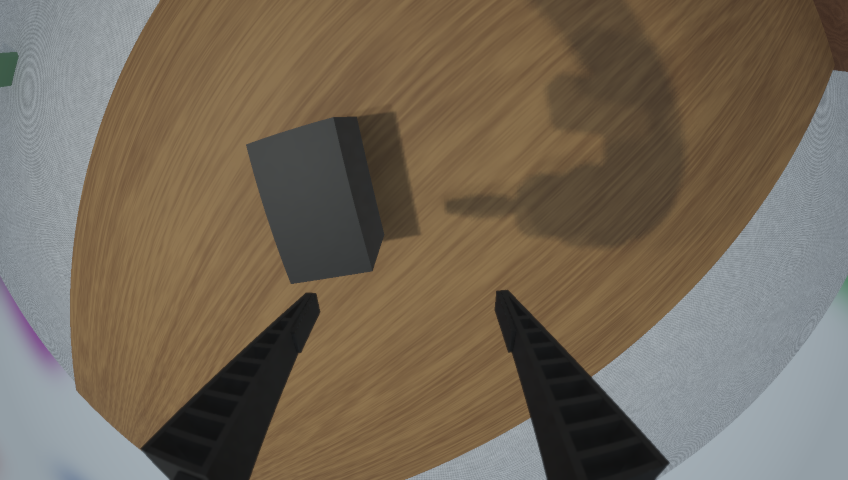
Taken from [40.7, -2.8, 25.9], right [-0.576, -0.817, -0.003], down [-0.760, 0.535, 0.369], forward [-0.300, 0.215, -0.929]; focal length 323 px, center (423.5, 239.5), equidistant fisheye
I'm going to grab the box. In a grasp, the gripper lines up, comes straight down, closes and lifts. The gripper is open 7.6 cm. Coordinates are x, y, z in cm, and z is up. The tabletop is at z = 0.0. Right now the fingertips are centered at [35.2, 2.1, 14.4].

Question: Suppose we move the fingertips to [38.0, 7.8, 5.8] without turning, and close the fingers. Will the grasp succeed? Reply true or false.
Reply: true
